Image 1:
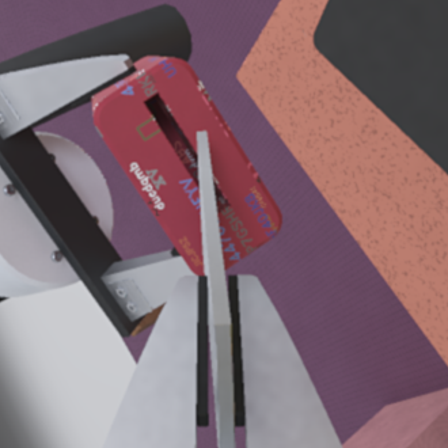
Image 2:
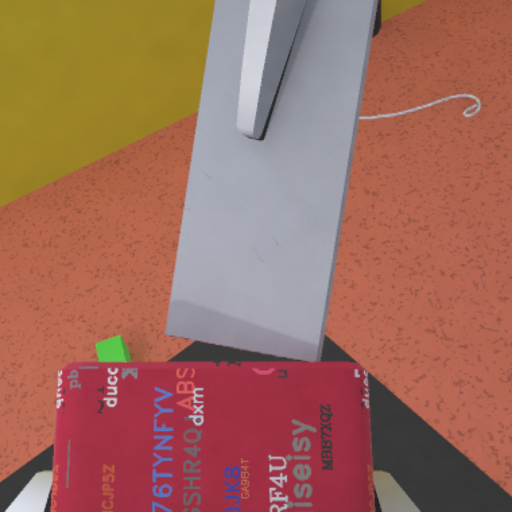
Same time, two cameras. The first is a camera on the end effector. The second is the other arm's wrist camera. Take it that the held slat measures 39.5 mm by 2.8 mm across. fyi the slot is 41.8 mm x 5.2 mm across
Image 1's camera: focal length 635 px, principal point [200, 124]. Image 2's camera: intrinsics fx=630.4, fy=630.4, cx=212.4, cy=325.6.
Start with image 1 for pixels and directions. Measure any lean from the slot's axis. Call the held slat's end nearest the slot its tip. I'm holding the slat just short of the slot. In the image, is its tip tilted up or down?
Up

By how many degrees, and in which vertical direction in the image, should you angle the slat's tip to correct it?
15.1° down

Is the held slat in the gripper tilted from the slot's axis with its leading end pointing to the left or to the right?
Right

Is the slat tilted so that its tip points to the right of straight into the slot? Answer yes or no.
yes

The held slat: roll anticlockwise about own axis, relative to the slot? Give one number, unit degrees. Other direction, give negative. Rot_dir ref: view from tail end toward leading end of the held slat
-27.8

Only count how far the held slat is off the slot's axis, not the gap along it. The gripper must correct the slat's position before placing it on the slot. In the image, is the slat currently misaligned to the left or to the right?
To the right

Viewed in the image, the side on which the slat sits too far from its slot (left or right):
Right

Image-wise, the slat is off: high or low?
Low
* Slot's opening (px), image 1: [187, 155]
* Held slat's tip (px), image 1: [204, 192]
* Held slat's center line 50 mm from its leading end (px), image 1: [214, 295]
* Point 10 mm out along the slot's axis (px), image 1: [193, 160]
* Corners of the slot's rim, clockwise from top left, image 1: [143, 102], [158, 92], [230, 205], [216, 214]
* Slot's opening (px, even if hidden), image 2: [190, 373]
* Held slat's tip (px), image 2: [238, 348]
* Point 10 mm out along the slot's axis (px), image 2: [191, 331]
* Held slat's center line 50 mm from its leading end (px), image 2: [271, 135]
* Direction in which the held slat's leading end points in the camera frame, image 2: [-0.15, 0.99, 0.04]
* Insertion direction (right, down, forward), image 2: [0.00, 0.98, -0.22]
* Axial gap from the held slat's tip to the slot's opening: 0.55 cm
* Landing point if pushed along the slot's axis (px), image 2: [238, 372]
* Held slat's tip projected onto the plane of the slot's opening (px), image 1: [201, 188]
